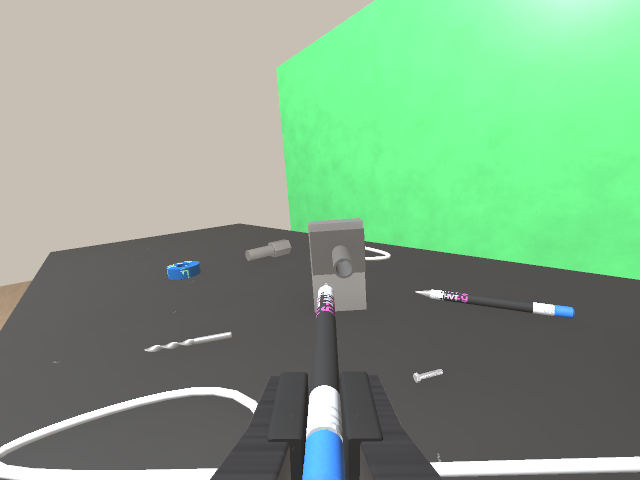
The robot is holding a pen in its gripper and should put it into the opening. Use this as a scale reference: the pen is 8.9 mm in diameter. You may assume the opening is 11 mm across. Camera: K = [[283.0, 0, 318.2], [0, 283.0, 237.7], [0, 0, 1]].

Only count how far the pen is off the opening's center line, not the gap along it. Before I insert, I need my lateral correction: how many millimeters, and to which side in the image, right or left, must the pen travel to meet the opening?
12.5 mm, right
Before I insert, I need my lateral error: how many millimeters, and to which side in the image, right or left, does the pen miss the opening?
12.5 mm, left
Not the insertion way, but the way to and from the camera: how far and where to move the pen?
2.6 mm closer to the camera
